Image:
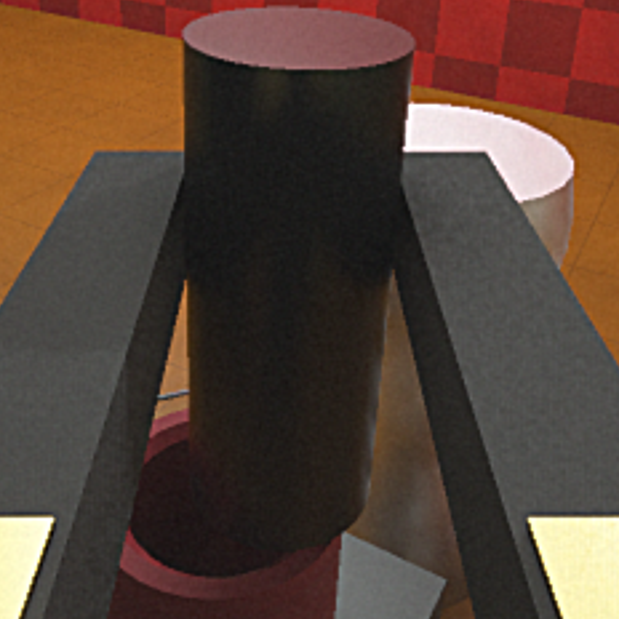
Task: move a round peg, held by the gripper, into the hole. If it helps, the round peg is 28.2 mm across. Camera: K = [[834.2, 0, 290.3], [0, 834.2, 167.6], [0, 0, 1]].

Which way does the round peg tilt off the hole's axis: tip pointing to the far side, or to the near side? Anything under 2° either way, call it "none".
none

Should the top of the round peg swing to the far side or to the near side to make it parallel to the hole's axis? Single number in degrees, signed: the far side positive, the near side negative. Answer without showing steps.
0

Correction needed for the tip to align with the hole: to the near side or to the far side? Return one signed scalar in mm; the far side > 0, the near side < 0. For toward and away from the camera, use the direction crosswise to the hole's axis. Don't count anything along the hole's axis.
-0.1

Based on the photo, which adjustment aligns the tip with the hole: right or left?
left

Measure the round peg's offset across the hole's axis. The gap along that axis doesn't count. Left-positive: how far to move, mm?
9.4 mm
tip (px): (279, 476)
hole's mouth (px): (219, 488)
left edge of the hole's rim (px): (125, 487)
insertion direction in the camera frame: [-0.04, 0.91, 0.41]
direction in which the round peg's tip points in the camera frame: [-0.04, 0.91, 0.41]
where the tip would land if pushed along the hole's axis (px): (279, 488)
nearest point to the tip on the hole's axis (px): (219, 476)
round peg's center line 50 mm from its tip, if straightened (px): (292, 188)
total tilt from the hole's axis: 0°
